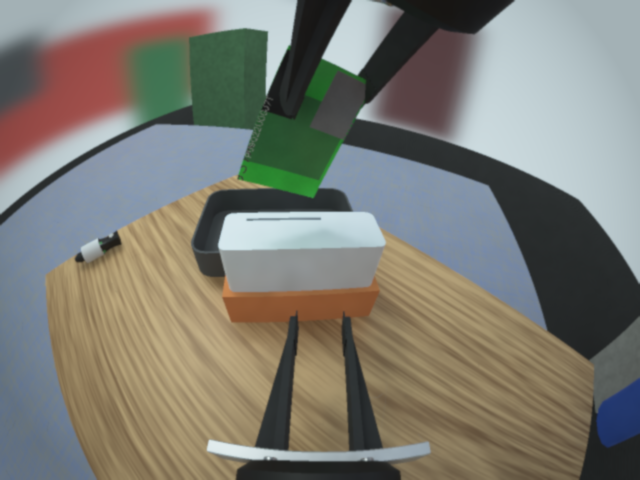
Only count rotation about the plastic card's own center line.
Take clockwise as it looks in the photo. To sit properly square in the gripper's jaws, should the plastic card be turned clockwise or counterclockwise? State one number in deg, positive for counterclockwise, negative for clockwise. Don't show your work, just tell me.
+18.5
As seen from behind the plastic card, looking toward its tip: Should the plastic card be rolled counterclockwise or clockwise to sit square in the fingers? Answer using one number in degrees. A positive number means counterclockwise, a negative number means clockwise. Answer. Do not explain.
+18.5
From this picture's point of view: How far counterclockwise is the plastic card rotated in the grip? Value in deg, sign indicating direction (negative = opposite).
-18.5
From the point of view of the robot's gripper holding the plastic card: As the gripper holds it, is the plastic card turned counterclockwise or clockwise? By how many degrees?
Clockwise, 18.5°
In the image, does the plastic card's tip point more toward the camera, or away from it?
Away
